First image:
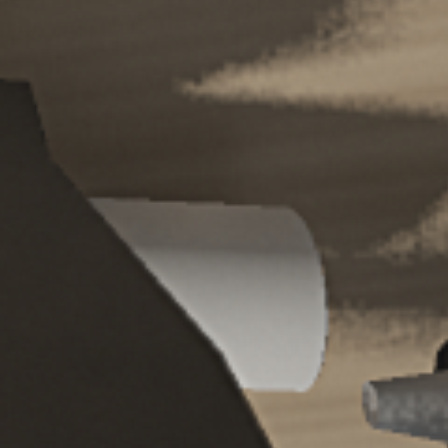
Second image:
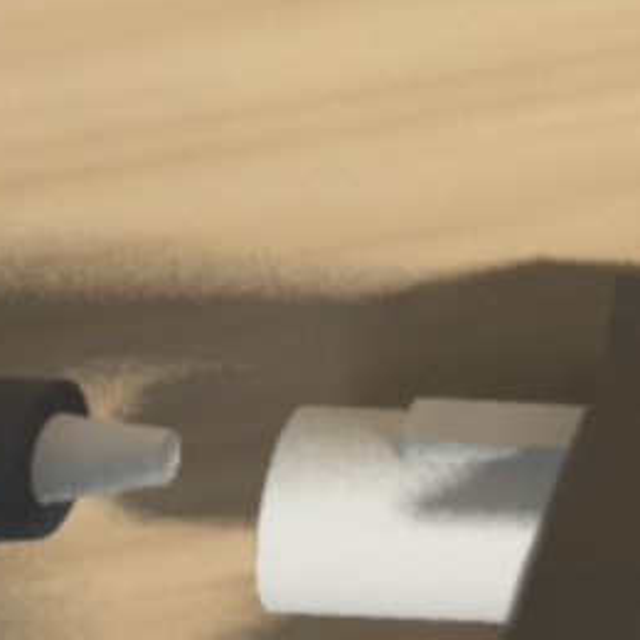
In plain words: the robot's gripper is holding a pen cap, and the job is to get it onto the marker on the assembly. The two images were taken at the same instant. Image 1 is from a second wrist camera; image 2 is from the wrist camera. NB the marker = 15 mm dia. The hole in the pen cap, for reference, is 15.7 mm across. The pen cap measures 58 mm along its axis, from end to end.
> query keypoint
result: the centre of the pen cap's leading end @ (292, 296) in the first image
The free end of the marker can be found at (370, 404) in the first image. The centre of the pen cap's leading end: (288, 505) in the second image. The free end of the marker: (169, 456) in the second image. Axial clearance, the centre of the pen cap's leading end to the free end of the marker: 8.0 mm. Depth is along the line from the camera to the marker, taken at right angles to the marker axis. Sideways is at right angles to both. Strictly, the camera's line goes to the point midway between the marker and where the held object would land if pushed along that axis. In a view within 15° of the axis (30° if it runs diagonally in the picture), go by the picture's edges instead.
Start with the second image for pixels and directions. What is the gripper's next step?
Tilt the pen cap's rear end 3.2° toward the top of the picture, pivoting on its leading end. Move the pen cap 4 mm toward the top of the picture and 10 mm nearer to the camera. Then guide it straight on.
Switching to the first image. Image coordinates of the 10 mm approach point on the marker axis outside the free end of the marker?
(277, 402)
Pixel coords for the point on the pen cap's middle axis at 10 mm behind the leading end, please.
(202, 292)
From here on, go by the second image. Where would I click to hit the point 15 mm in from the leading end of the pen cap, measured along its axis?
(444, 512)
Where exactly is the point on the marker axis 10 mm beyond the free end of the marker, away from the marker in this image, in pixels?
(284, 455)
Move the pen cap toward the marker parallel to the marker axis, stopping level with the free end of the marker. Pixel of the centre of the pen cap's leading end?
(202, 506)
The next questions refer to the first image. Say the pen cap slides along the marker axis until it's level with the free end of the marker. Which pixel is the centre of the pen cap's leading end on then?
(366, 298)
